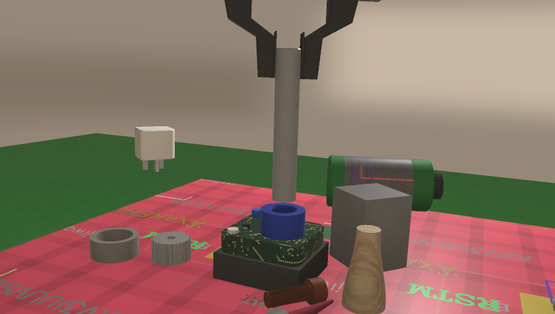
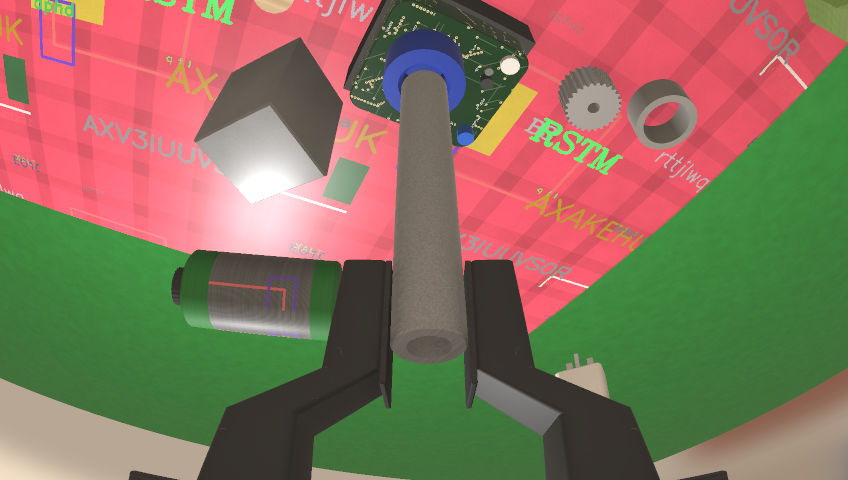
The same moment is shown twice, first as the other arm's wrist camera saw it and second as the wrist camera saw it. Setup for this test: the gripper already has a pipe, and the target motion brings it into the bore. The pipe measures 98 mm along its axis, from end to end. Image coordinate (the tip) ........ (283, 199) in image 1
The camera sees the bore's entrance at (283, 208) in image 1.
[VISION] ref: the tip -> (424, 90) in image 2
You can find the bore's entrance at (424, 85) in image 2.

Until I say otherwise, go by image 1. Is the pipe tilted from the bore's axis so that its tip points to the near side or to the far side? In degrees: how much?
2 degrees to the far side

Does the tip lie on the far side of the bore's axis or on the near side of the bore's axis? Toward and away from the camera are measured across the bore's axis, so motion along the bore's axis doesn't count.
Near side

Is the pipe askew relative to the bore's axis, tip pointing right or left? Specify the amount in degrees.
0 degrees

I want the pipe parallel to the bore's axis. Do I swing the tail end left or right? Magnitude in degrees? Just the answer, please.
0 degrees
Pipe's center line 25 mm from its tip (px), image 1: (284, 162)
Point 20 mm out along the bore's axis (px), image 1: (284, 180)
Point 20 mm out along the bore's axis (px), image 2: (424, 117)
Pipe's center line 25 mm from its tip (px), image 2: (425, 131)
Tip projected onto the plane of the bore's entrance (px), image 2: (424, 78)
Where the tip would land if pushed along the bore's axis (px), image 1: (283, 210)

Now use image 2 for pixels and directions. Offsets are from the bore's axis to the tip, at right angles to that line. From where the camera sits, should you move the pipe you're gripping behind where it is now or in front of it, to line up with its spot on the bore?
Behind

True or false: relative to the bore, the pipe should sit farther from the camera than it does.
True
